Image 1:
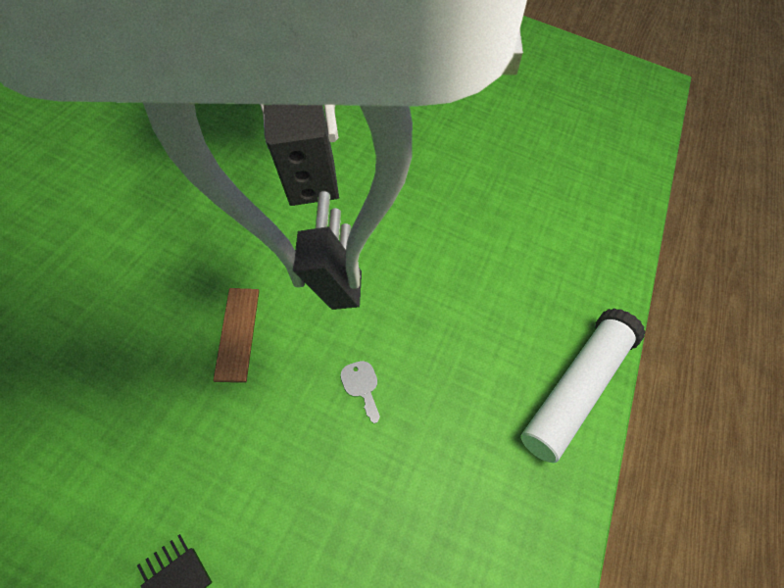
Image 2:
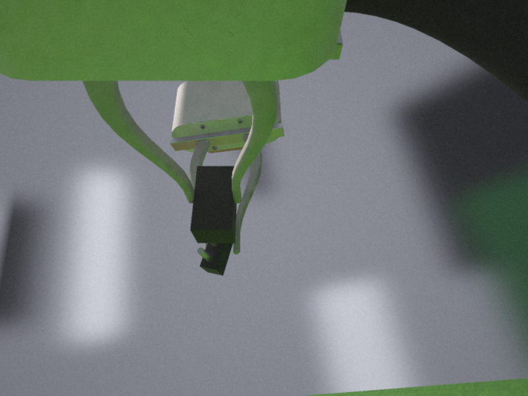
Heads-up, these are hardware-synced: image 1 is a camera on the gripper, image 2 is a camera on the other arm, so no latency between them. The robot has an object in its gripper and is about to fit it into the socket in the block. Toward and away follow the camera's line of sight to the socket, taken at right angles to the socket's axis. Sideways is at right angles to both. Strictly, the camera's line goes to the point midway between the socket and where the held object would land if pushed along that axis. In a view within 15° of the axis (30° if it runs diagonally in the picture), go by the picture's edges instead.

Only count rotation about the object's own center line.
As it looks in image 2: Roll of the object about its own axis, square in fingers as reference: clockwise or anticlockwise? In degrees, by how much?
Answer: clockwise, 16 deg

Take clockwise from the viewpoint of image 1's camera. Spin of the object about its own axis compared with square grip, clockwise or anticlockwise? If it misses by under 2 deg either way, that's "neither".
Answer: anticlockwise

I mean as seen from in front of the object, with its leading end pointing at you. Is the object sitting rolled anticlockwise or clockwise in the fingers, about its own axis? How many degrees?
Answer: clockwise, 16 deg
